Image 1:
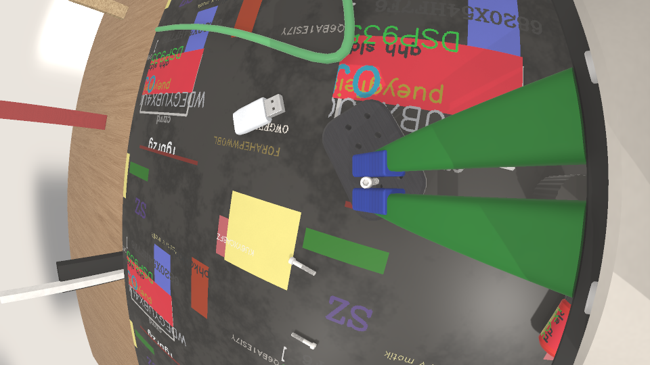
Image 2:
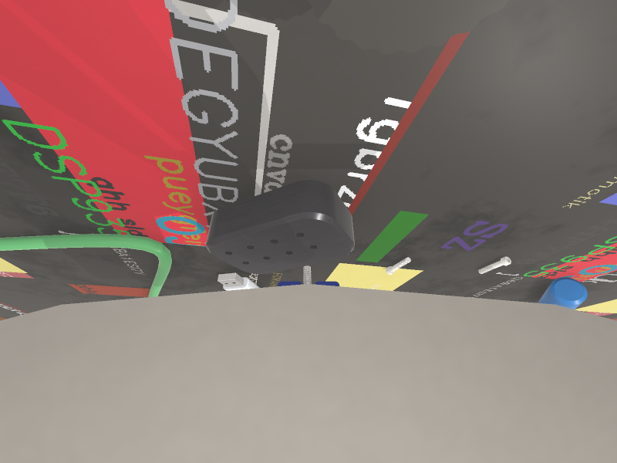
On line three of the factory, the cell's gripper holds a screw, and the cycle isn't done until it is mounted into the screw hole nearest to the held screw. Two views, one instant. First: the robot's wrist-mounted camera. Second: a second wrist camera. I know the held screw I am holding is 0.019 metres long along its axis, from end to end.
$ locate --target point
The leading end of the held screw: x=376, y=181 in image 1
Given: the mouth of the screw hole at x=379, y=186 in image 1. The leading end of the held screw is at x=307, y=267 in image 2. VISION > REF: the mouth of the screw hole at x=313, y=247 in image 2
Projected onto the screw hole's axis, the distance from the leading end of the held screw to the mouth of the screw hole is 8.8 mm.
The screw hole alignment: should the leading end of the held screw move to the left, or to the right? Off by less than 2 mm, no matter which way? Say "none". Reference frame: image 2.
right

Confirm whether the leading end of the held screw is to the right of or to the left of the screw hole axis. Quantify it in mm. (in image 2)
left, 2.6 mm
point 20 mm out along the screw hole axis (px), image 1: x=369, y=187
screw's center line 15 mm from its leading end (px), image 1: x=367, y=182
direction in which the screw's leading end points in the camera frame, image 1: [0.40, -0.03, 0.92]
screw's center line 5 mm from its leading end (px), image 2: x=307, y=279
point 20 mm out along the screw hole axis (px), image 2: x=314, y=296
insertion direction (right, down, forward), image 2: [0.00, -0.86, 0.50]
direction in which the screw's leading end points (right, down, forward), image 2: [-0.03, -0.86, 0.51]
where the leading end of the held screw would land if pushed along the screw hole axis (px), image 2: x=307, y=246
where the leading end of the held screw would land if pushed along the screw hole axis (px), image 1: x=380, y=181

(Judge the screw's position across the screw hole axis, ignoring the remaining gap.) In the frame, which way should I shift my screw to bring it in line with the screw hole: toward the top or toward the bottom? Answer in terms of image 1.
bottom
